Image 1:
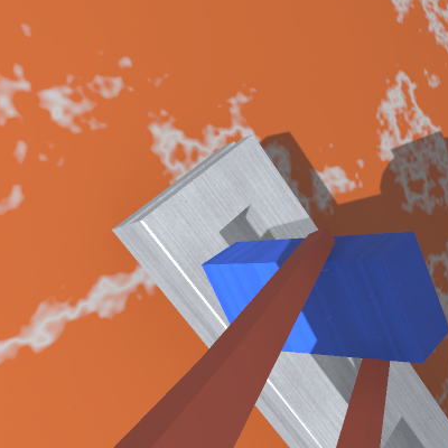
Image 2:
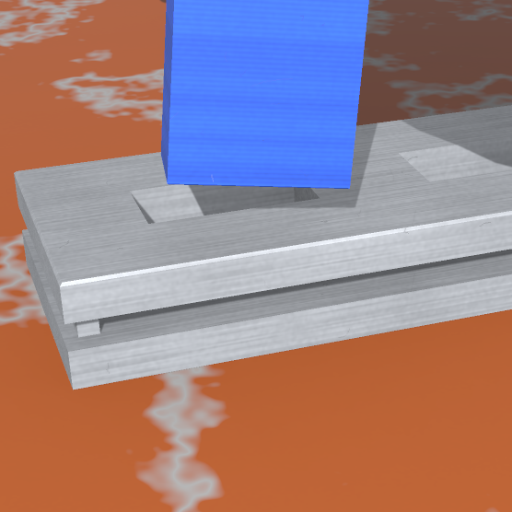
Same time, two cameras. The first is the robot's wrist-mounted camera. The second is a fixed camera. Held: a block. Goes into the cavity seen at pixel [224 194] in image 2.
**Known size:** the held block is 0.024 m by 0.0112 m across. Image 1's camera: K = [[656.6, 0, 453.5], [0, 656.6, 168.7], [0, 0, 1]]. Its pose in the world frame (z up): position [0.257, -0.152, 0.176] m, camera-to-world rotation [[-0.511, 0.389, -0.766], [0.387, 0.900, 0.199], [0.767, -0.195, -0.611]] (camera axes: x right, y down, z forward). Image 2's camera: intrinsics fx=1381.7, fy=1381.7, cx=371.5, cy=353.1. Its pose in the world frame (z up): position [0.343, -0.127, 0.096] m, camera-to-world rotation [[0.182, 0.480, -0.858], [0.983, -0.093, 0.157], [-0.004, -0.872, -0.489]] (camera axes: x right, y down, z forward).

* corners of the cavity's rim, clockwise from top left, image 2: (129, 191), (293, 168), (319, 198), (148, 223)
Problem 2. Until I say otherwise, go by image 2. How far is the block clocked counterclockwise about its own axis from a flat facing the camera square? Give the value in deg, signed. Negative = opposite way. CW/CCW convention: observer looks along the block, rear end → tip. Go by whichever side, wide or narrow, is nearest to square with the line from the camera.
+9
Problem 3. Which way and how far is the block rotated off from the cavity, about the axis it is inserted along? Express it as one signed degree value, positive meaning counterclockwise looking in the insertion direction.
-9°
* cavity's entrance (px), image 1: (261, 253)
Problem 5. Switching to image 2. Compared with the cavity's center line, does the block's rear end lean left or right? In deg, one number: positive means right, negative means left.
+6
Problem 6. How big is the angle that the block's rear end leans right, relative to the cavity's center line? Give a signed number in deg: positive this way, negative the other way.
+6
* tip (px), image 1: (238, 294)
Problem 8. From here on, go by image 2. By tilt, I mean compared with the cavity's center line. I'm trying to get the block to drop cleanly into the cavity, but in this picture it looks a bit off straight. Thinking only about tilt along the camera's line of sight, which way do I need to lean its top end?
Toward the camera
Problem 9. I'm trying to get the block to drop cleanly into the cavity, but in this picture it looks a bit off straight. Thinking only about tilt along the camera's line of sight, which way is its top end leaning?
Away from the camera
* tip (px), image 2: (254, 172)
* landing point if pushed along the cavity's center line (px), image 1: (215, 297)
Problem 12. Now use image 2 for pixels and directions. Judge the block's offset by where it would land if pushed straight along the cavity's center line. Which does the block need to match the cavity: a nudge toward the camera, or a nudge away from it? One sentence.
It needs a nudge away from the camera.
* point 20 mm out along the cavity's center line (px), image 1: (305, 245)
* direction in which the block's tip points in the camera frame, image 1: [-0.82, 0.10, 0.57]
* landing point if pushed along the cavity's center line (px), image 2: (257, 243)
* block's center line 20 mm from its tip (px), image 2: (264, 23)
